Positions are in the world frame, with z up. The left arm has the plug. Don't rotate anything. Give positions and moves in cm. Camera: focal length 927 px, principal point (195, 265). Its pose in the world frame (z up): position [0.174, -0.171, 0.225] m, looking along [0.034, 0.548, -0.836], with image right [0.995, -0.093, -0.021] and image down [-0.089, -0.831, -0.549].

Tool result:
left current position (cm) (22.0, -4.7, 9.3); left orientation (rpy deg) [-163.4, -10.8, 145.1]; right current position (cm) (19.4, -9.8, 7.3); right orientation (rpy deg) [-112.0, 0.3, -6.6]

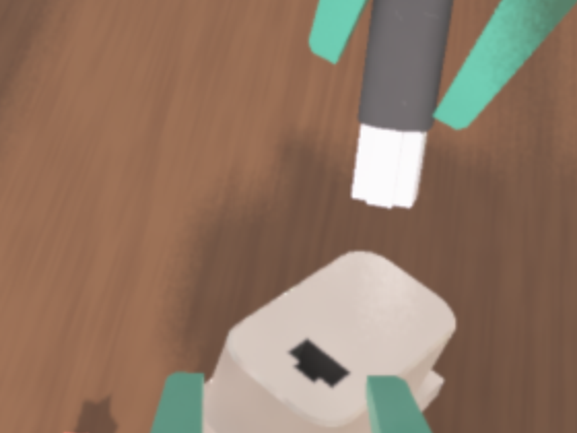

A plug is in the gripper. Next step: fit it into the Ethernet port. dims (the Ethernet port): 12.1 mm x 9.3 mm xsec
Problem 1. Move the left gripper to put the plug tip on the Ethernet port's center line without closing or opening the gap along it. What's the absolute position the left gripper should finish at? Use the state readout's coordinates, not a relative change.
(21.6, -5.9, 9.7)
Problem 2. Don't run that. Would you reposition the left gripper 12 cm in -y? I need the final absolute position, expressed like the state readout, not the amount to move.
(22.0, -16.7, 9.3)
